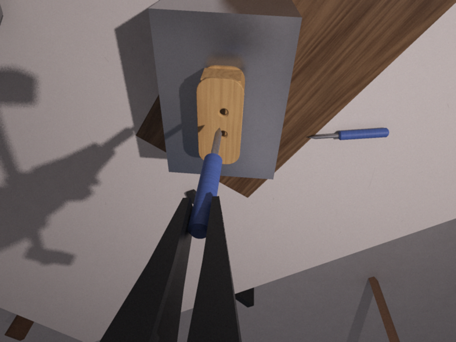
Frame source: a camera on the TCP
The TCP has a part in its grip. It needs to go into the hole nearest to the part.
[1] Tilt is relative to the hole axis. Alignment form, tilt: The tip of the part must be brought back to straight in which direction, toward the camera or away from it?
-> The tip must be brought back 2° away from the camera.

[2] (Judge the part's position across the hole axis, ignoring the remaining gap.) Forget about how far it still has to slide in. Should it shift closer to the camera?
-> Yes

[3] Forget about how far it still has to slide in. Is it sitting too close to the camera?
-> No

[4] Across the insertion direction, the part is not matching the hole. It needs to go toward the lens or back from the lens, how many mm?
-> Toward the lens, 2.2 mm.
